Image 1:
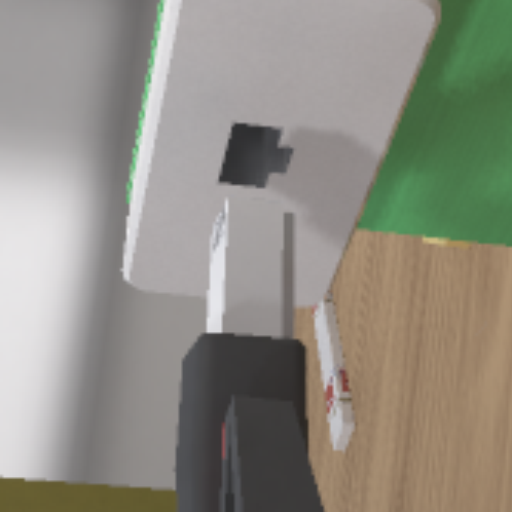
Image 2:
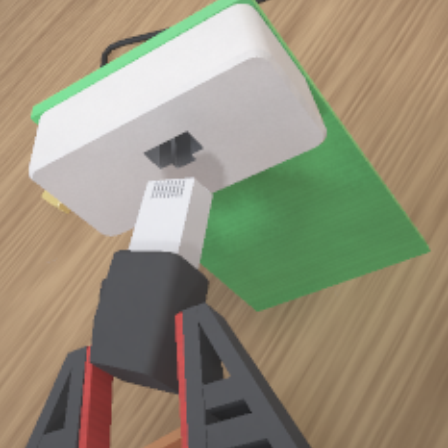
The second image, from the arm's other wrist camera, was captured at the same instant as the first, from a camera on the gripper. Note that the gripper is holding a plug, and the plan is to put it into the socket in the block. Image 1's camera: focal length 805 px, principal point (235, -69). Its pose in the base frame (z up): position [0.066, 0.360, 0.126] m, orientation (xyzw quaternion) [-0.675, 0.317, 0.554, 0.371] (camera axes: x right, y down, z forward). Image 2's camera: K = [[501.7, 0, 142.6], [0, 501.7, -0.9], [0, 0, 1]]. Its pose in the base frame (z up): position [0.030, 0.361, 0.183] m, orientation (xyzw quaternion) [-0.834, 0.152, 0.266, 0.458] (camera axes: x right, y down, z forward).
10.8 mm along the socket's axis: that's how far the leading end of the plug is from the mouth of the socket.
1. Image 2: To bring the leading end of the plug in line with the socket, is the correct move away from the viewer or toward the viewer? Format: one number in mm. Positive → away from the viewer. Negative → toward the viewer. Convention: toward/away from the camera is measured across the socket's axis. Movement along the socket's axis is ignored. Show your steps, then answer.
Image 2: leading end at (180, 187), socket at (173, 150)
Image 1: leading end at (246, 213), socket at (249, 156)
Let g be the gap along the axis, d the offset away from image 2's camera, and s the offset to the right in image 2
s ≈ 0.8 mm
In image 2 it looks 7.1 mm out along the axis: 0.76 g + 0.65 d = 7.1
In image 1 it looks -0.7 mm across the axis (right is positive): 0.73 d + 0.69 s = -0.7
Solving: g = 10.8 mm, d = -1.7 mm
Answer: 1.7
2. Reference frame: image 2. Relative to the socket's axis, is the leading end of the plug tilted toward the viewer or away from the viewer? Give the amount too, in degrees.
12 degrees toward
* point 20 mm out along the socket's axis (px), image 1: (255, 289)
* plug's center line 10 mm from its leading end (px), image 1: (243, 300)
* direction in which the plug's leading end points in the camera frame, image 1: [0.04, -0.79, 0.61]
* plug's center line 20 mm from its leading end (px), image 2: (154, 294)
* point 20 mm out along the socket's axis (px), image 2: (179, 234)
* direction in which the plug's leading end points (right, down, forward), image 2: [0.28, -0.68, 0.67]
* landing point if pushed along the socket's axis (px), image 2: (176, 145)
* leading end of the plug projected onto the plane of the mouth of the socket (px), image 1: (244, 147)
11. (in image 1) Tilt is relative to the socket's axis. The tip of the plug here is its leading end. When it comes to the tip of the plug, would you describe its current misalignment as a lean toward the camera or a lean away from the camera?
Toward
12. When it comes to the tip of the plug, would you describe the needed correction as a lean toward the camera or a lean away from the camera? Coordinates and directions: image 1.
Away
